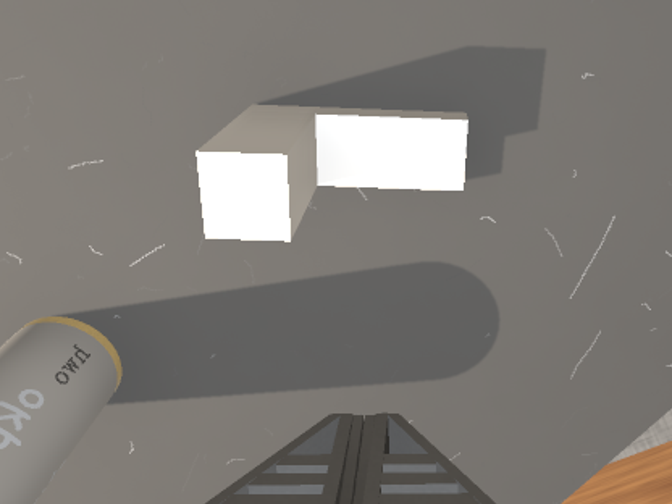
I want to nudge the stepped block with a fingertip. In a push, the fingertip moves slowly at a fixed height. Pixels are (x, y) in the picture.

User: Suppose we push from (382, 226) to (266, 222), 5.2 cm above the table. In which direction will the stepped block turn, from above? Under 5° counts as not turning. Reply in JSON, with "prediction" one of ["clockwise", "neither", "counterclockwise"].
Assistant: {"prediction": "clockwise"}
